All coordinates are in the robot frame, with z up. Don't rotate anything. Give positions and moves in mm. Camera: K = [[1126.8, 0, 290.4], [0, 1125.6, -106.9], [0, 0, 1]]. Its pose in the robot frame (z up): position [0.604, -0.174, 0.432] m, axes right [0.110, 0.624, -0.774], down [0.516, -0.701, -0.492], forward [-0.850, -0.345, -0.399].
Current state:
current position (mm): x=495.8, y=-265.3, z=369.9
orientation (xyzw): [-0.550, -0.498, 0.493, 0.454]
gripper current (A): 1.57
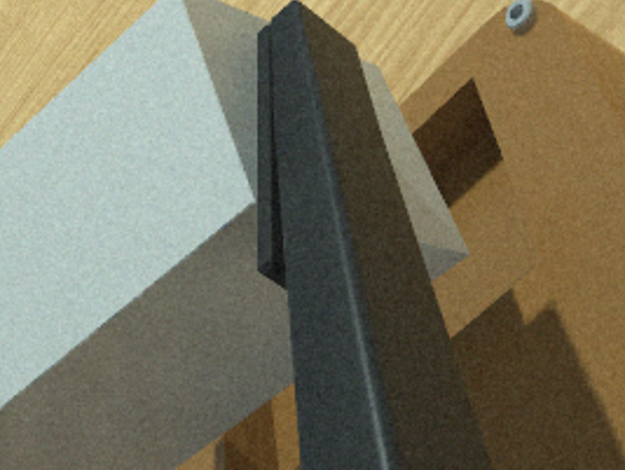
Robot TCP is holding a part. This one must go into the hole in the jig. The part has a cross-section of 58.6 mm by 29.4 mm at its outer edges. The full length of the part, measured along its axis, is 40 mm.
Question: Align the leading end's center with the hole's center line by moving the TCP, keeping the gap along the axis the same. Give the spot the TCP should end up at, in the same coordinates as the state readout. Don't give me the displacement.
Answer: x=492.1, y=-265.4, z=369.9
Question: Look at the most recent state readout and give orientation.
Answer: [-0.550, -0.498, 0.493, 0.454]
